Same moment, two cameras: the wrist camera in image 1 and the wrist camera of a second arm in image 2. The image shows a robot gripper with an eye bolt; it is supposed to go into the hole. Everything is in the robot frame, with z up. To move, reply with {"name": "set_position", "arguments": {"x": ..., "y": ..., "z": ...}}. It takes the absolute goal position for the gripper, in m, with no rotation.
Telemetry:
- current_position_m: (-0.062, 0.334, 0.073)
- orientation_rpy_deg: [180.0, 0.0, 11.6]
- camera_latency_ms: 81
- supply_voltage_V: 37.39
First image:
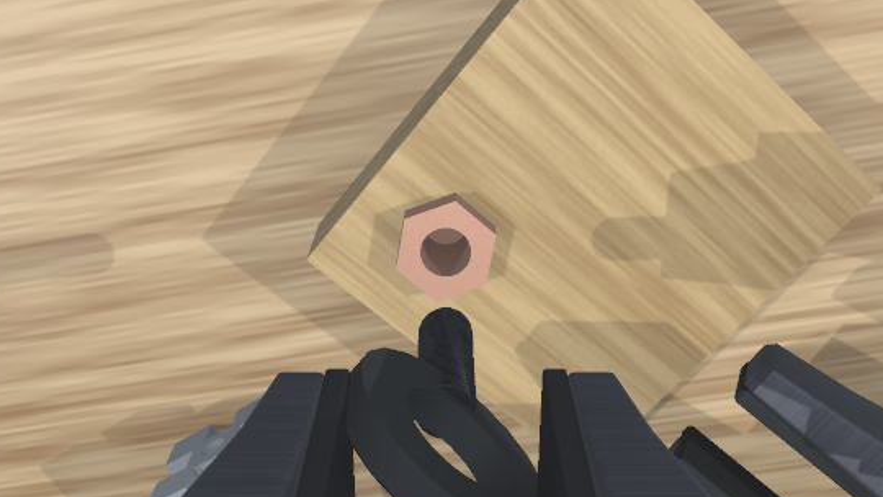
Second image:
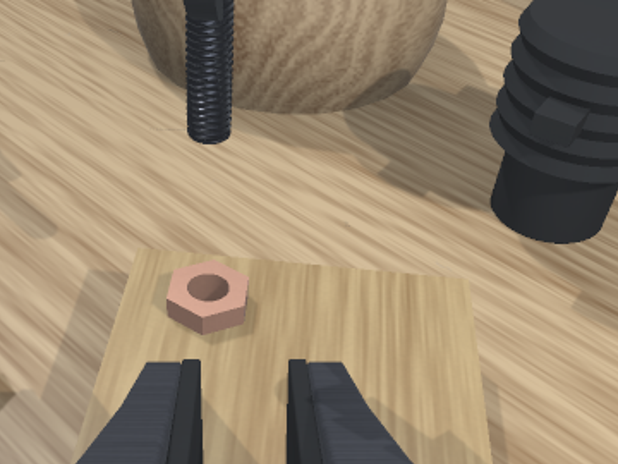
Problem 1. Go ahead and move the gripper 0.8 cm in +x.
{"name": "set_position", "arguments": {"x": -0.054, "y": 0.334, "z": 0.073}}
